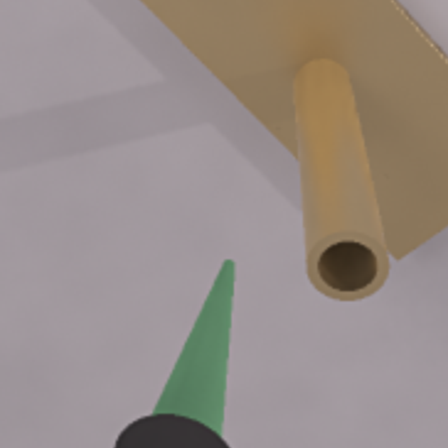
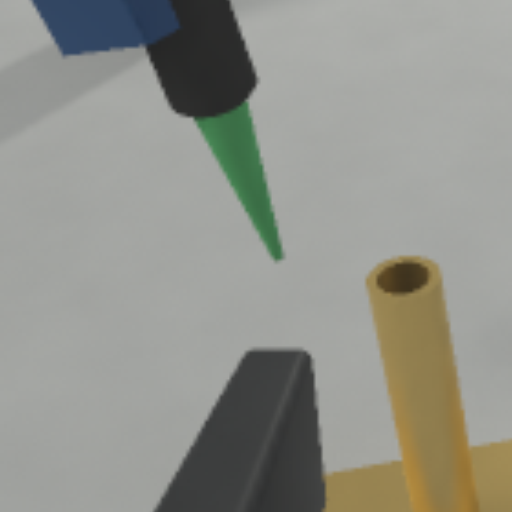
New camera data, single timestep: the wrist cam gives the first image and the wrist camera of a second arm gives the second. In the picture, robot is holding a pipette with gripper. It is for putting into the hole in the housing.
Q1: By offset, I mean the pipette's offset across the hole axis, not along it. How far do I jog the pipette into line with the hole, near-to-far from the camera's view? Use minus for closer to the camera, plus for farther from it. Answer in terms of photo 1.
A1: +13.1 mm
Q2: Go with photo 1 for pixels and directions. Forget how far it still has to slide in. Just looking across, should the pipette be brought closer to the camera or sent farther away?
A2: farther away
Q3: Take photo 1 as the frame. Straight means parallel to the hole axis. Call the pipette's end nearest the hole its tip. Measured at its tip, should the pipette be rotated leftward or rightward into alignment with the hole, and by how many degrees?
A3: Leftward, 7°
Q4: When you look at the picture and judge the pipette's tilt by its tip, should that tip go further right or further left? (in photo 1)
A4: The tip should go further left.
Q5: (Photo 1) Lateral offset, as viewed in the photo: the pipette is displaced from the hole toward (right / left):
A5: Left
